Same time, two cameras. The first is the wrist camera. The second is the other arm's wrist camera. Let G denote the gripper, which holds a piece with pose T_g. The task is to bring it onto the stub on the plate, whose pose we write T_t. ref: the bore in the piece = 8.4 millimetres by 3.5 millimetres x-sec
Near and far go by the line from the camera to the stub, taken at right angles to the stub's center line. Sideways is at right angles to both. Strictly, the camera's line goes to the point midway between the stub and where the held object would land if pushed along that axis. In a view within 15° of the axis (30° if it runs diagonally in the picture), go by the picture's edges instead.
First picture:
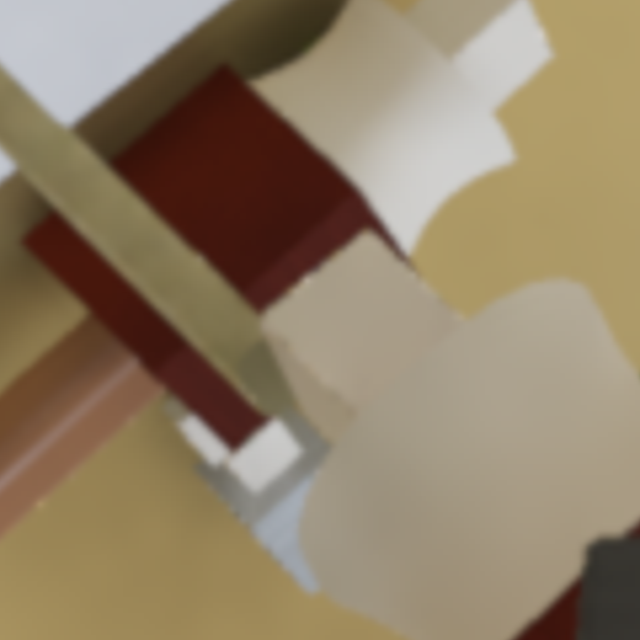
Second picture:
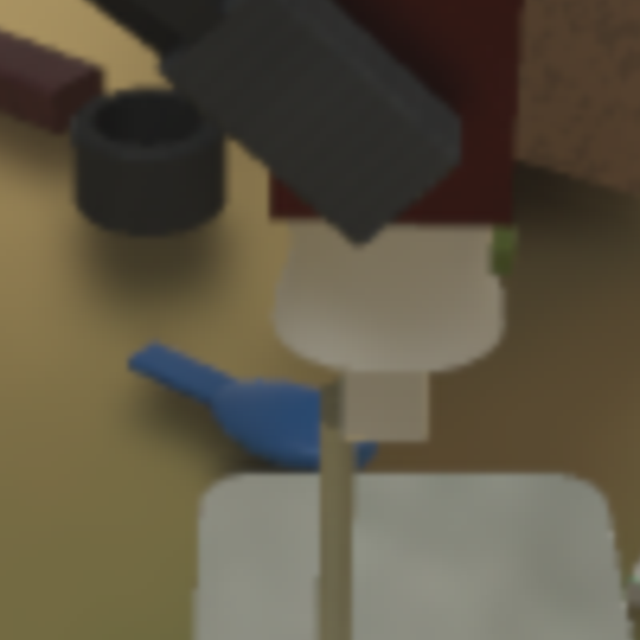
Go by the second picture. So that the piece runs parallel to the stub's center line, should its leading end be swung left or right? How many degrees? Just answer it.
0 degrees
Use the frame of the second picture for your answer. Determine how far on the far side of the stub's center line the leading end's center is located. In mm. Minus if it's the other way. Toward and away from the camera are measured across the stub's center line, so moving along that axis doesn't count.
0.1
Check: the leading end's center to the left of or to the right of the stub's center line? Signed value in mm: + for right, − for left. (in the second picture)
4.5
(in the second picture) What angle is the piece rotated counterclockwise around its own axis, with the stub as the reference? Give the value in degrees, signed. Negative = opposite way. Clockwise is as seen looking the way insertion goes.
-4
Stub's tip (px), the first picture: (272, 376)
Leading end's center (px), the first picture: (335, 325)
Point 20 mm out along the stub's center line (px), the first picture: (508, 611)
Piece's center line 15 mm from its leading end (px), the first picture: (511, 494)
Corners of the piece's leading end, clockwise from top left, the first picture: (254, 316), (367, 225), (408, 332), (305, 418)
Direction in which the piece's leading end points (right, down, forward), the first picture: [-0.72, -0.60, 0.35]
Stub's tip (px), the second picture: (337, 405)
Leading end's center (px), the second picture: (386, 404)
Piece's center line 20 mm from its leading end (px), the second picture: (391, 216)
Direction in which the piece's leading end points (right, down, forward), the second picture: [-0.02, 0.82, 0.57]
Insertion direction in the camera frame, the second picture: [-0.02, 0.82, 0.57]
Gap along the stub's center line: 0.1 mm
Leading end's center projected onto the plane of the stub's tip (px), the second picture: (386, 406)
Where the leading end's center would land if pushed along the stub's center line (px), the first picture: (333, 323)
